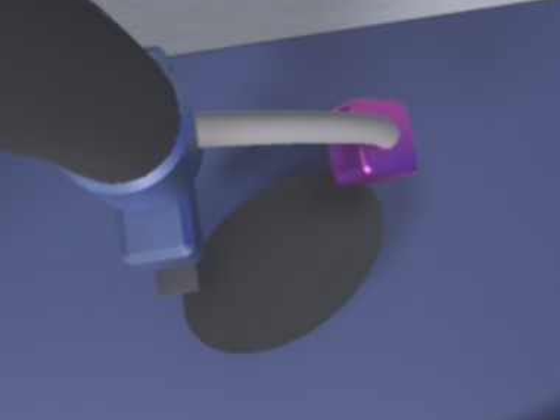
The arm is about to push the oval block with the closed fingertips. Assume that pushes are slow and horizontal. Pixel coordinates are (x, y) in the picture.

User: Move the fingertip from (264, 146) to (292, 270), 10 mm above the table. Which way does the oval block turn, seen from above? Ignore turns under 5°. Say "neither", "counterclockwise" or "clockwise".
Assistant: clockwise
